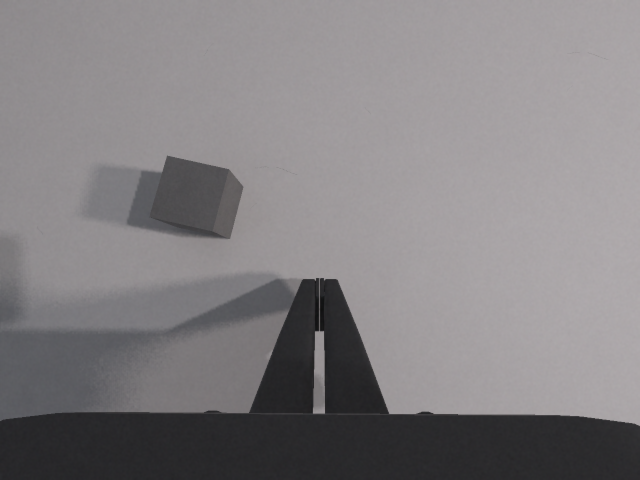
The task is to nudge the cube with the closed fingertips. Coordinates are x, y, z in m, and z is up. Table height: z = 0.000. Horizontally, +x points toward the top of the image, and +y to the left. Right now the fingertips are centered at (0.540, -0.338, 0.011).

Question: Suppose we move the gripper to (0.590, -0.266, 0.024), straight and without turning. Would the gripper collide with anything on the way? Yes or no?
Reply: Yes

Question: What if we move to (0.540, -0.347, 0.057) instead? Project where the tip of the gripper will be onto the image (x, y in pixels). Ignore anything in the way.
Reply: (351, 301)

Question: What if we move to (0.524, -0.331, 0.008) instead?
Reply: (304, 333)
